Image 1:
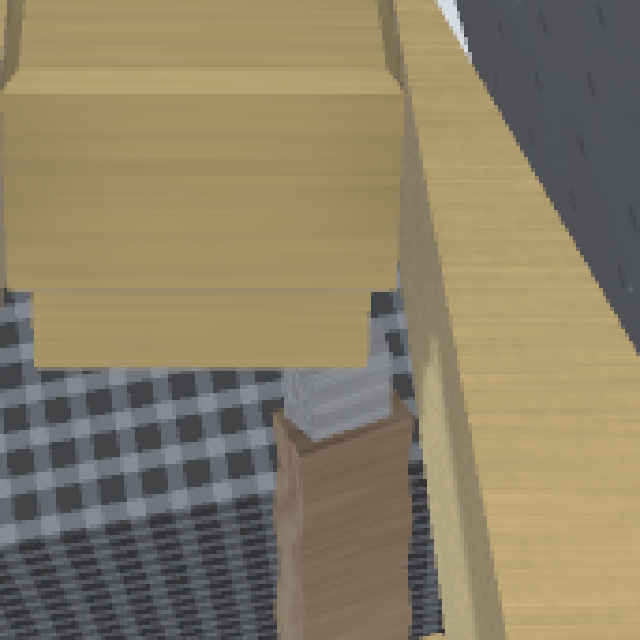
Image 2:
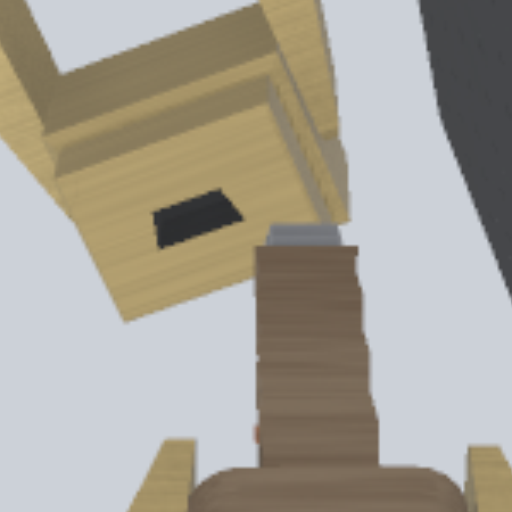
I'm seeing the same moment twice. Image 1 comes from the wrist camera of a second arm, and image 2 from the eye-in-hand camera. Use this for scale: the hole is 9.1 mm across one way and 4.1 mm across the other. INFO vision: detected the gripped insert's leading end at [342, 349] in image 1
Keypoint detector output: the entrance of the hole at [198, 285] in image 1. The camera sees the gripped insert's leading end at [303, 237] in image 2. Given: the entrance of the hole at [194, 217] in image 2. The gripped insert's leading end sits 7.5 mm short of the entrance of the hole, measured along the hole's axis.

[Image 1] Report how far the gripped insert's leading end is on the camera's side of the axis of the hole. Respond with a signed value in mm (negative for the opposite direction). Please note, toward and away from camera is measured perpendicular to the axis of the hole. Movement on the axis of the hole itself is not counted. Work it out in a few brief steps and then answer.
Image 1: leading end at [342, 349], hole at [198, 285]
Image 2: leading end at [303, 237], hole at [194, 217]
Let g be the gap along the axis, d the offset away from image 1's camera, and s the offset to the right in image 1
s ≈ 10.3 mm
In image 1 it looks 4.3 mm out along the axis: 0.77 g - 0.64 d + 0.03 s = 4.3
In image 2 it looks 1.0 mm out along the axis: 0.47 g + 0.76 d - 0.45 s = 1.0
Solving: g = 7.5 mm, d = 2.8 mm
Final answer: -2.8
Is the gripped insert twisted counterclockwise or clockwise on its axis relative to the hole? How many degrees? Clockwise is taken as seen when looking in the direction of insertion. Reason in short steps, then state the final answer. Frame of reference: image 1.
Across its leading end, its midline runs from [294, 365] to [390, 334]
Matched to the hole, that would run from [289, 350] to [396, 348]
So it's rolled about 23° clockwise
Final answer: Clockwise, 23 degrees
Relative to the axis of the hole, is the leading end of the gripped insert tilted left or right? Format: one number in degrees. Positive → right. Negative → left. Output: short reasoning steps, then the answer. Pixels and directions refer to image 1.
Leading end at [342, 349]
20 mm back along its center line: [343, 563]
If it were straight, that would be at [335, 562]
The difference has a component of 7.7 px right
At about 13.36 px/mm, that's 7.7 / 13.36 = 0.6 mm
Its tail end leans asin(0.6 / 20) = 2° that way, so its leading end points left
Final answer: -2
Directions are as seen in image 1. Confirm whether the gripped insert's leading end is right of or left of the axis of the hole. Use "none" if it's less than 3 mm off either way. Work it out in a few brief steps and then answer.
Leading end at [342, 349], hole at [198, 285]
Gap along the axis ≈ 7.5 mm
Pushed straight in, it lands at [345, 264]
Its miss has a component of 146.8 px right
Scale that way ≈ 14.25 px/mm
Offset = 146.8 / 14.25 = 10.3 mm
Final answer: Right
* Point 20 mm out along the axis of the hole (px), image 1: [197, 507]
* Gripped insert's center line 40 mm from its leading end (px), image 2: [320, 490]
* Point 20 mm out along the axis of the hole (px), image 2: [183, 326]
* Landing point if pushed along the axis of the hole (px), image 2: [303, 200]
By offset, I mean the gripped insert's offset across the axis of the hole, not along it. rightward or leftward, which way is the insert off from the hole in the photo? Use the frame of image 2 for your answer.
rightward
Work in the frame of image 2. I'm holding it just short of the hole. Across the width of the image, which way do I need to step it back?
To the left.
